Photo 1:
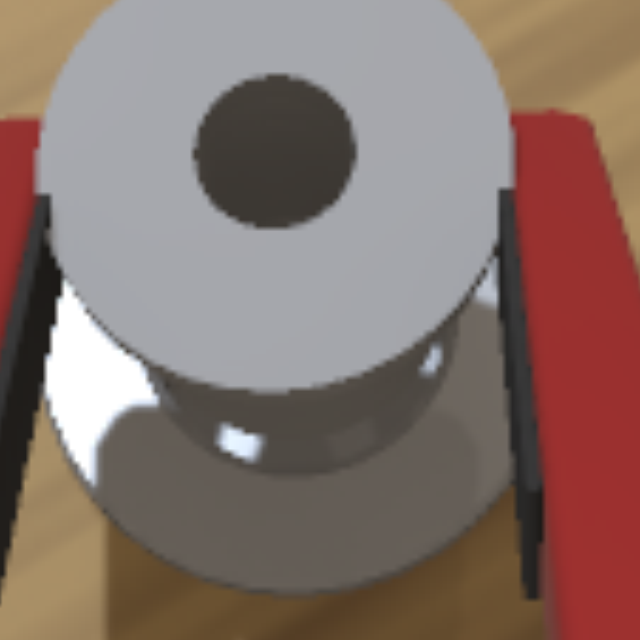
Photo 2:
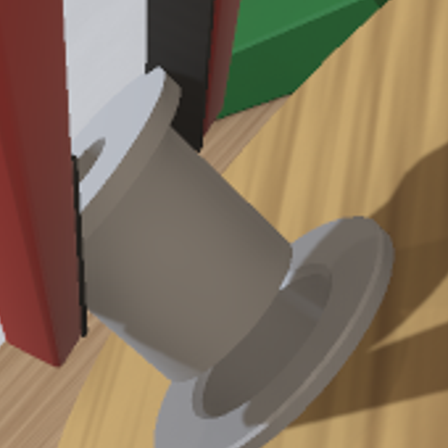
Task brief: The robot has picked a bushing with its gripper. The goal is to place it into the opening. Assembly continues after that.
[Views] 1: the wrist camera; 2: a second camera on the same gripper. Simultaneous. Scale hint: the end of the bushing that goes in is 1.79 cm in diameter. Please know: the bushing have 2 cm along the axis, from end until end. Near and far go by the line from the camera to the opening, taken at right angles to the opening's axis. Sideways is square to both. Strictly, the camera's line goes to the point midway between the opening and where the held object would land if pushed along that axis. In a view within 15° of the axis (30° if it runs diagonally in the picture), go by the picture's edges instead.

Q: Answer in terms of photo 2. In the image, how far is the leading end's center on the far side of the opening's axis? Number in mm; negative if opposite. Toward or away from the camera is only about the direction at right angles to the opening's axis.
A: 0
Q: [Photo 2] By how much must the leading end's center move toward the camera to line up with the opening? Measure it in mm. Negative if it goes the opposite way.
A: 0
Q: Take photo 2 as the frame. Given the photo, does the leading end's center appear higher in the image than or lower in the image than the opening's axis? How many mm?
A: 0 mm
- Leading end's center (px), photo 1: (293, 284)
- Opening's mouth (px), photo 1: (297, 310)
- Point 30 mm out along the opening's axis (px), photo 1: (269, 110)
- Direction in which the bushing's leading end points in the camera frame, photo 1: [0.02, 0.54, 0.84]
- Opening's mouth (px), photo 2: (259, 341)
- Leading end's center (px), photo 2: (226, 310)
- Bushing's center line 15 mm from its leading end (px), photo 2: (117, 210)
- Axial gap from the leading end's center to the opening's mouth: 5 mm
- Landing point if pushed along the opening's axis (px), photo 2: (259, 340)
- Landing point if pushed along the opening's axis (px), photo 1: (297, 311)
